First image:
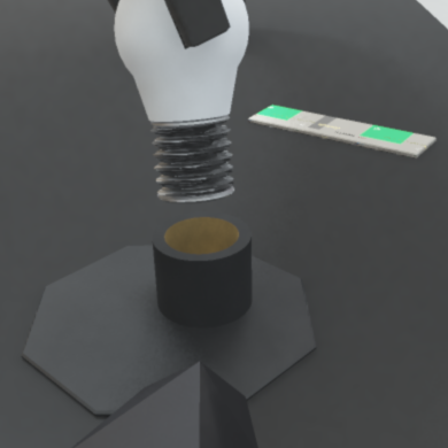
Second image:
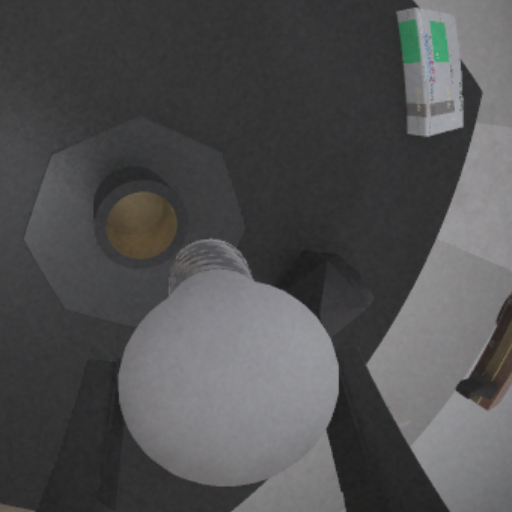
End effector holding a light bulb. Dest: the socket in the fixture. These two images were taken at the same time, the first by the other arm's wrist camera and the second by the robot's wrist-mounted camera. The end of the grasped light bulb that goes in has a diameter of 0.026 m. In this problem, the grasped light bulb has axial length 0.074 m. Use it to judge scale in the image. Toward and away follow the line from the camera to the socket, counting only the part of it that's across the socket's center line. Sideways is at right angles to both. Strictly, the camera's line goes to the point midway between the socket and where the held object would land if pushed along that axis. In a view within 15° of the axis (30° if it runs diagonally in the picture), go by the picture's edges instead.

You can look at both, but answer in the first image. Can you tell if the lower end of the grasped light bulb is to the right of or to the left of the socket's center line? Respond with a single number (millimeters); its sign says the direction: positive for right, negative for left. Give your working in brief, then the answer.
Leading end at (196, 195), socket at (201, 234)
Gap along the axis ≈ 26.1 mm
Pushed straight in, it lands at (199, 263)
Its miss has a component of 3.3 px left
Scale that way ≈ 2.82 px/mm
Offset = 3.3 / 2.82 = 1.2 mm
=> -1.2
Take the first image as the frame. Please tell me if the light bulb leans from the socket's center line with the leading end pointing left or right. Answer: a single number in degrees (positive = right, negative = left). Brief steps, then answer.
Leading end at (196, 195)
30 mm back along its center line: (188, 103)
If it were straight, that would be at (191, 108)
The difference has a component of 3.5 px left
At about 3.18 px/mm, that's 3.5 / 3.18 = 1.1 mm
Its back end leans asin(1.1 / 30) = 2° that way, so its leading end points right
=> 2
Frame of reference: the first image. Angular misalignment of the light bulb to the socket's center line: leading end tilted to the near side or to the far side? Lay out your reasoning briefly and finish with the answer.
If it were straight, the light bulb would be seen about 63° from end-on
It's seen about 79° from end-on
Its back end leans 79 - 63 = 16° to the far side, so its leading end points to the near side
=> Near side
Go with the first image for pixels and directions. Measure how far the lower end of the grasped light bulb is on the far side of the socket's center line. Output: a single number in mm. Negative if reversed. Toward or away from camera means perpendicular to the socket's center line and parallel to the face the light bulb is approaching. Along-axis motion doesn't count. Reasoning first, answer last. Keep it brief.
The first image: leading end at (196, 195), socket at (201, 234)
The second image: leading end at (208, 272), socket at (142, 226)
Let g be the gap along the axis, d the offset away from the first image's camera, and s the offset to the right in the first image
s ≈ -1.2 mm
In the first image it looks 13.0 mm out along the axis: 0.87 g + 0.49 d = 13.0
In the second image it looks 23.0 mm out along the axis: 0.38 g - 0.62 d - 0.68 s = 23.0
Solving: g = 26.1 mm, d = -19.8 mm
=> -19.8
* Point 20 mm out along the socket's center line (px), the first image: (199, 185)
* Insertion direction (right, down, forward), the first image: [0.04, 0.89, 0.45]
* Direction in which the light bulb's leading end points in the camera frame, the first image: [0.09, 0.98, 0.20]
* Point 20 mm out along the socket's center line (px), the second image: (151, 247)
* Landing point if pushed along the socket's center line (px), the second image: (187, 242)
